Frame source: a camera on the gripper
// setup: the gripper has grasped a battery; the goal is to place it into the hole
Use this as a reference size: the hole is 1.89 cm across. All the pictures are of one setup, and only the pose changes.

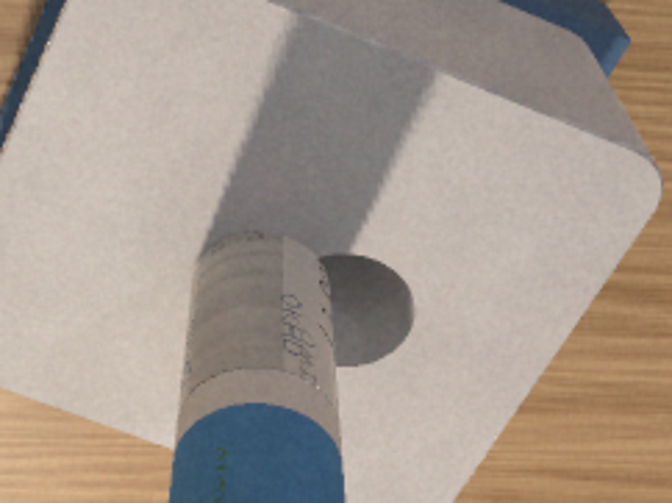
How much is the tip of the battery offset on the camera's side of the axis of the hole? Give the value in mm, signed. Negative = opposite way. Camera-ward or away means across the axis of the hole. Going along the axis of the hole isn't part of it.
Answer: 5
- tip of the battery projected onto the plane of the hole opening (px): (260, 283)

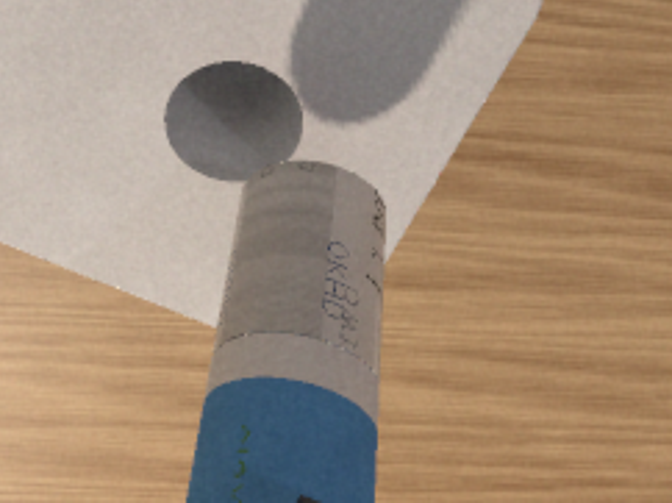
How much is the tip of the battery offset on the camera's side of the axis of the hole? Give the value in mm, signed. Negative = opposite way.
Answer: -4
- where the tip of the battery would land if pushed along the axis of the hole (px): (310, 148)

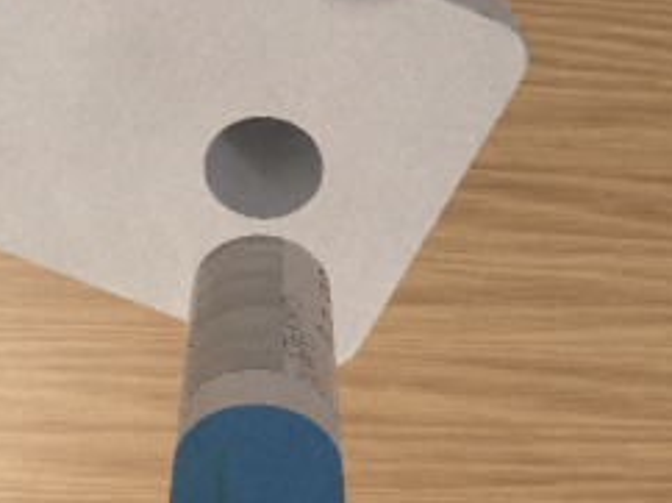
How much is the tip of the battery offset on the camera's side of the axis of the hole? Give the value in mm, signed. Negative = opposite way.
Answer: 0
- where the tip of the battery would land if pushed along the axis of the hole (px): (263, 168)

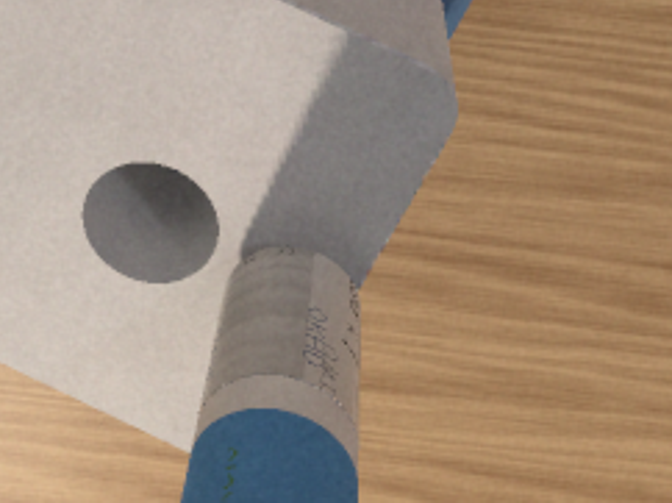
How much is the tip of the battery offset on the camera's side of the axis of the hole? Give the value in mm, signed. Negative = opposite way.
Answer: -5
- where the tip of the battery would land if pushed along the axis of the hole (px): (293, 290)

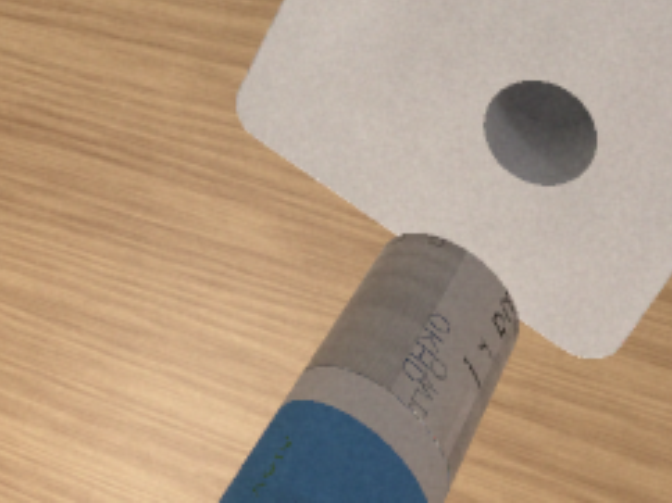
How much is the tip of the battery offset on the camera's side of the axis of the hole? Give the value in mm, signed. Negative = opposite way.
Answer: 1
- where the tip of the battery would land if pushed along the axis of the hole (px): (510, 115)

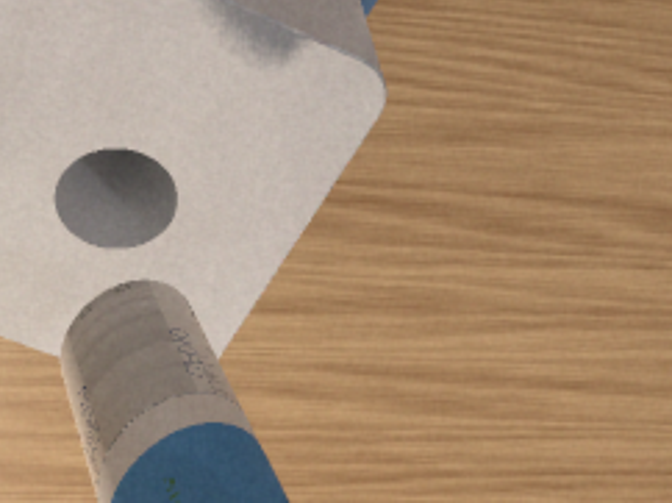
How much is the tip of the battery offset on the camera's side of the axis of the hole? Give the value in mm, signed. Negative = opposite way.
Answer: -2
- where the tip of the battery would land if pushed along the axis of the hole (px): (139, 213)

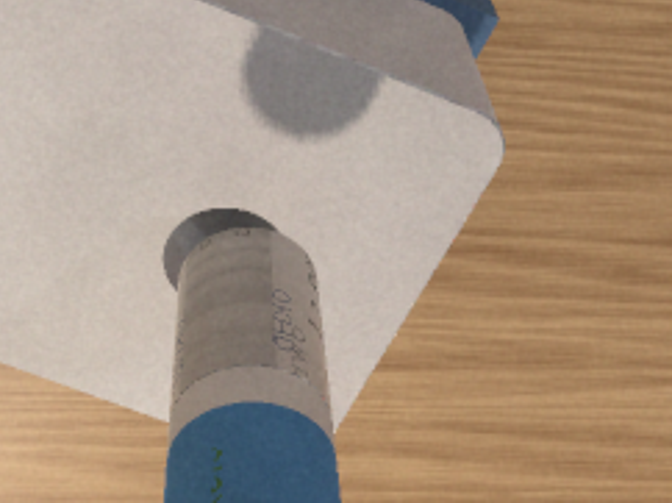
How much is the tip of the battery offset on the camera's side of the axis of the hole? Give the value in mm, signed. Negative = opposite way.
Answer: 9
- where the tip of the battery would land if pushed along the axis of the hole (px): (249, 209)

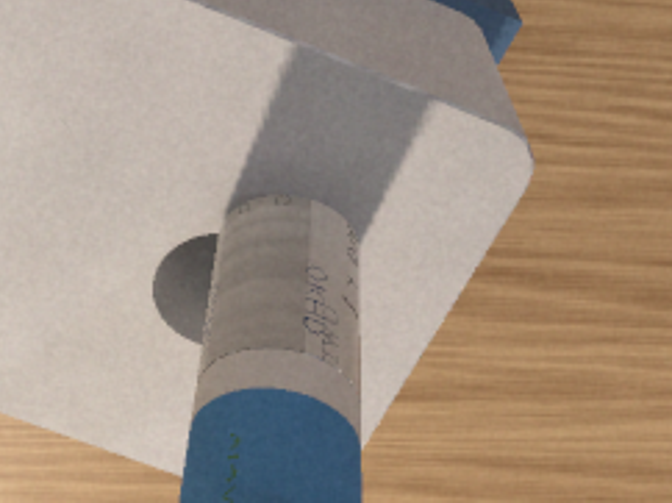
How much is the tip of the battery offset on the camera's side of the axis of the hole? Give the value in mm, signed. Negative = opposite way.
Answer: 9
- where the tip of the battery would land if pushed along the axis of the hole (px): (288, 237)
